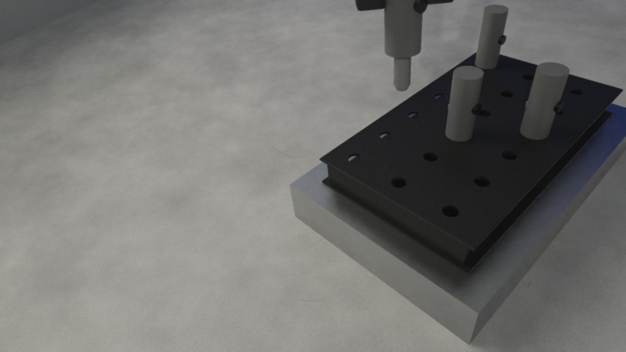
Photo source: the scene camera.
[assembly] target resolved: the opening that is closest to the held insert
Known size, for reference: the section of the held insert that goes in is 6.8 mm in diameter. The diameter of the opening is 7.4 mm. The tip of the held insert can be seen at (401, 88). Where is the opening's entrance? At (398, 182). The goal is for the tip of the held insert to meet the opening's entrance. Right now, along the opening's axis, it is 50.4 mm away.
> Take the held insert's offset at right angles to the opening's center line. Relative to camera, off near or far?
Far
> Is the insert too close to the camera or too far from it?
Too far
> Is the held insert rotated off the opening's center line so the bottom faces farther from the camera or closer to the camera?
Closer
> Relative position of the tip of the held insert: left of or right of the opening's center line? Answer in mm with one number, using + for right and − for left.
-1
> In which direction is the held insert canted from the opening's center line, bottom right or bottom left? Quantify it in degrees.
Right, 1.5°
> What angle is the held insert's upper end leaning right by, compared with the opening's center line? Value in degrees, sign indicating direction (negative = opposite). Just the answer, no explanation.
-1.5
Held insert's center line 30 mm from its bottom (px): (403, 16)
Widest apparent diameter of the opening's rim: 15 px
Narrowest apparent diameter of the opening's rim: 10 px
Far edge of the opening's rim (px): (399, 177)
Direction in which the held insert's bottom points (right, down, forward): [0.11, 0.77, 0.62]
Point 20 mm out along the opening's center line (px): (400, 150)
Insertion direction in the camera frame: [0.09, 0.75, 0.66]
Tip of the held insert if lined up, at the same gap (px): (403, 92)
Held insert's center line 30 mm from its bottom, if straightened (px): (405, 17)
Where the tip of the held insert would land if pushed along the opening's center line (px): (397, 178)
